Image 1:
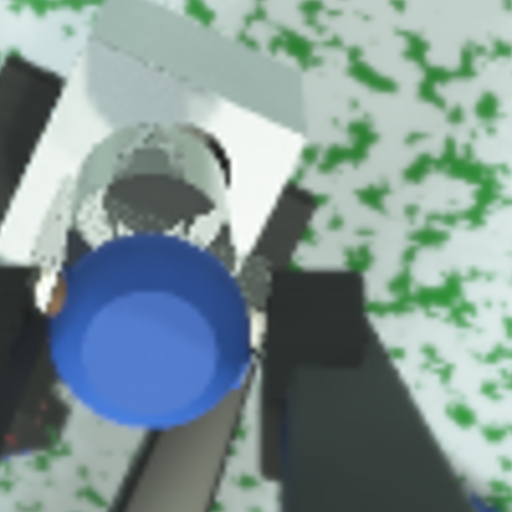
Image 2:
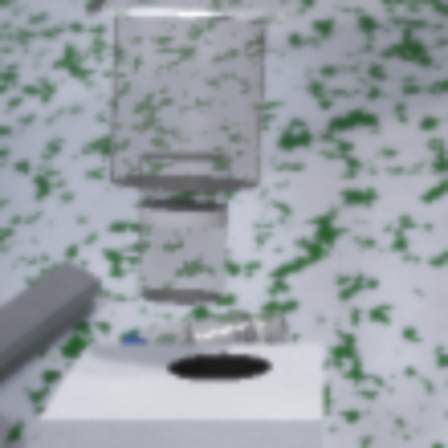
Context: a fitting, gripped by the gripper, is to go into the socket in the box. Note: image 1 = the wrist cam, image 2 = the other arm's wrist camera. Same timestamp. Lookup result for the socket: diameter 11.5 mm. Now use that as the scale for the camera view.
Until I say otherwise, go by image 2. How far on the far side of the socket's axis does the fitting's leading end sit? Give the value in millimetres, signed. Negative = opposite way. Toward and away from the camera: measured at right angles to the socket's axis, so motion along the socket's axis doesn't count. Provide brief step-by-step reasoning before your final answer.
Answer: Image 2: leading end at [180, 296], socket at [219, 366]
Image 1: leading end at [150, 163], socket at [181, 172]
Let g be the gap along the axis, d the offset away from image 2's camera, and s the offset to the right in image 2
s ≈ -4.2 mm
In image 2 it looks 8.2 mm out along the axis: 0.96 g + 0.26 d = 8.2
In image 1 it looks -0.5 mm out along the axis: 0.29 g - 0.94 d + 0.19 s = -0.5
Solving: g = 8.0 mm, d = 2.1 mm
Answer: 2.1

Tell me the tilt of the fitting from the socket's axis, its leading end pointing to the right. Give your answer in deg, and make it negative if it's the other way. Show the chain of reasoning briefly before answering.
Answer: Leading end at [180, 296]
30 mm back along its center line: [190, 31]
If it were straight, that would be at [175, 31]
The difference has a component of 14.9 px to the right
At about 9.07 px/mm, that's 14.9 / 9.07 = 1.6 mm
Its rear end leans asin(1.6 / 30) = 3° that way, so its leading end points to the left
Answer: -3
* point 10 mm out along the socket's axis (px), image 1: [177, 197]
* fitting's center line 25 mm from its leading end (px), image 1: [149, 233]
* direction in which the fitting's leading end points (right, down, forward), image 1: [-0.14, -0.28, 0.95]
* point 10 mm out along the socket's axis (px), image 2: [217, 281]
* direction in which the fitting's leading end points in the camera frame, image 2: [-0.05, 0.95, 0.30]
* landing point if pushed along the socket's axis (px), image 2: [182, 363]
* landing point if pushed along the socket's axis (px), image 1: [154, 145]

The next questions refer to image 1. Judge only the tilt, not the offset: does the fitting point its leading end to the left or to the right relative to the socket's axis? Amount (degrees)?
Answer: 3° left
